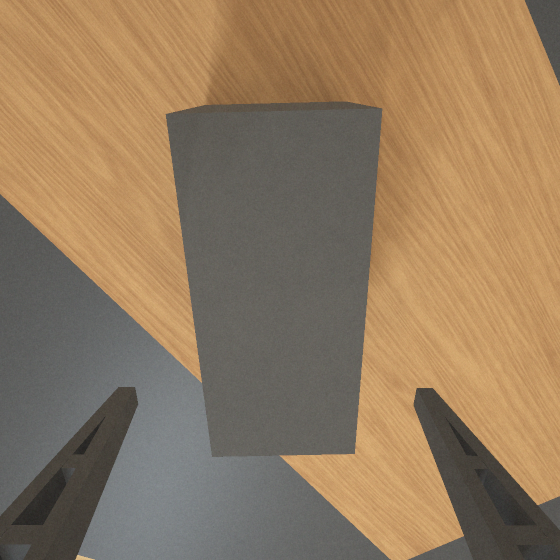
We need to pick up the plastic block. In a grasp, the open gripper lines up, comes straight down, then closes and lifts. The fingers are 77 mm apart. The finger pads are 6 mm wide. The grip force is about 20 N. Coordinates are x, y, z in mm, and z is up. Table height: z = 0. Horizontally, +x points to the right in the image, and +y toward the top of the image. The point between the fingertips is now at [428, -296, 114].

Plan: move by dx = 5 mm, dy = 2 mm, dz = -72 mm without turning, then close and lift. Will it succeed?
Yes

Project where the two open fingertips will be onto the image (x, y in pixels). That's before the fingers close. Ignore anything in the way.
[200, 277] and [376, 279]

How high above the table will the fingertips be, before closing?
42 mm
